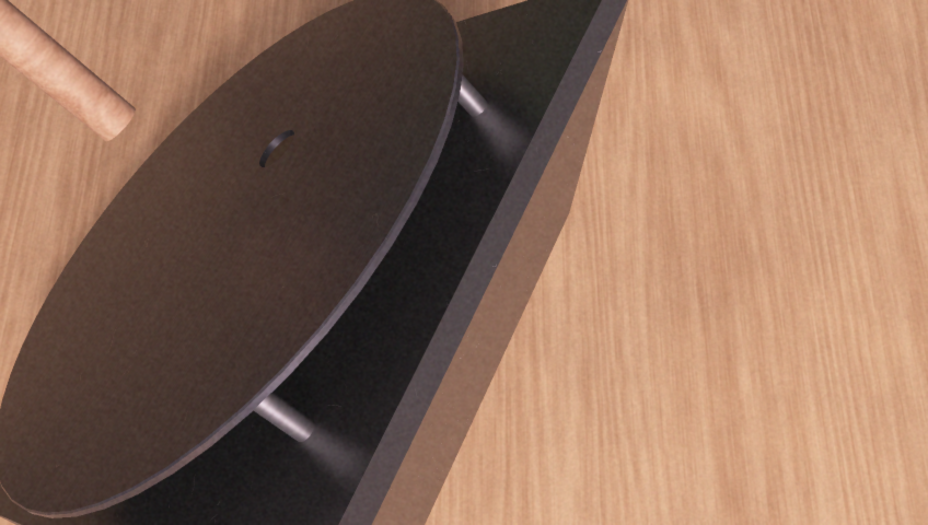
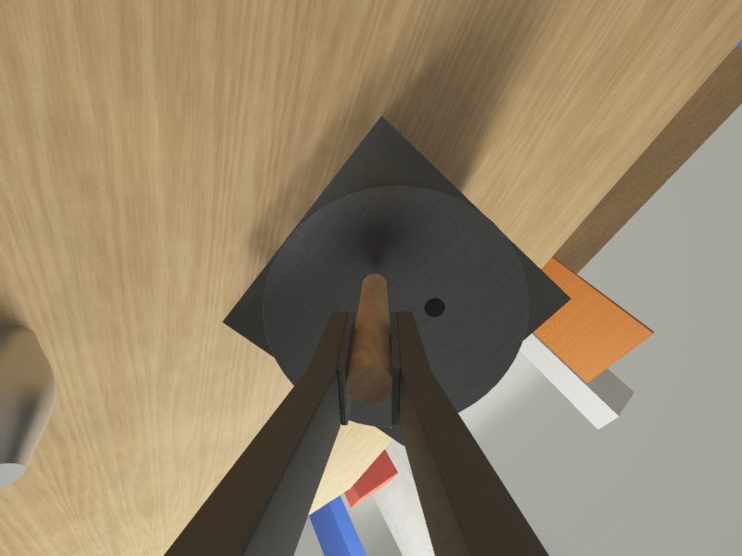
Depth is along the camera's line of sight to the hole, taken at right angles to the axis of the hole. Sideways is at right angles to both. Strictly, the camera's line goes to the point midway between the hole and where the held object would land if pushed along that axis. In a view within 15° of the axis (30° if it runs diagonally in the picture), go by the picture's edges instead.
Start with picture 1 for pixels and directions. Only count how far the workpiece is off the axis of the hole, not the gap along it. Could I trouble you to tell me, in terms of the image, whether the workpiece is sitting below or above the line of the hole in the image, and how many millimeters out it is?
Below, 21 mm
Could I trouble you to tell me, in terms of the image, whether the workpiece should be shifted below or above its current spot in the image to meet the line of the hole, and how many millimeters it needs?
Above, 21 mm
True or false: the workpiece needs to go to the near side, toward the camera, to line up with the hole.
True
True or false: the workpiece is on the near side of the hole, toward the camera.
False
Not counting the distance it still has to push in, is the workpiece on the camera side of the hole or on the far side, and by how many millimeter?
On the far side, 35 mm.
